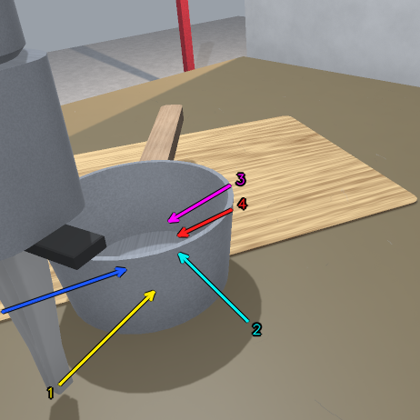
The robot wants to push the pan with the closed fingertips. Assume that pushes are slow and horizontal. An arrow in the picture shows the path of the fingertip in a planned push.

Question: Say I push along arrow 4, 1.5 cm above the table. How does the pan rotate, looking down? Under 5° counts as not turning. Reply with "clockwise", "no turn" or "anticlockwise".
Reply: no turn
